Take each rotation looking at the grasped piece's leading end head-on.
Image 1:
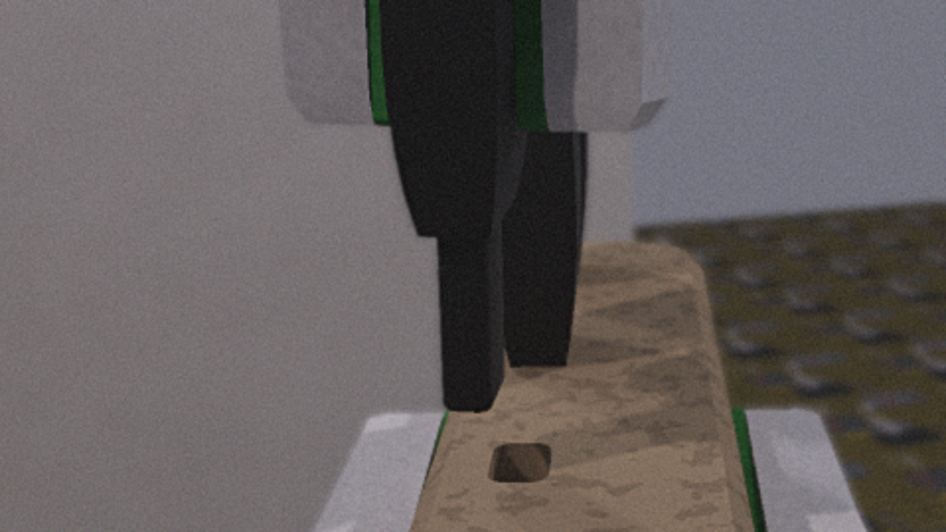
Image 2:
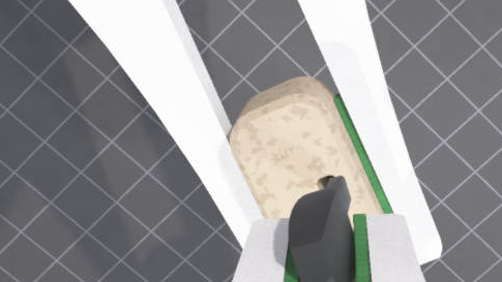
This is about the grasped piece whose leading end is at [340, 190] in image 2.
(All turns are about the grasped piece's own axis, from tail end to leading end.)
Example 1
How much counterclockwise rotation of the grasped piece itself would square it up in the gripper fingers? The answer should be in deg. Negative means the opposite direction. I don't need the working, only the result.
15
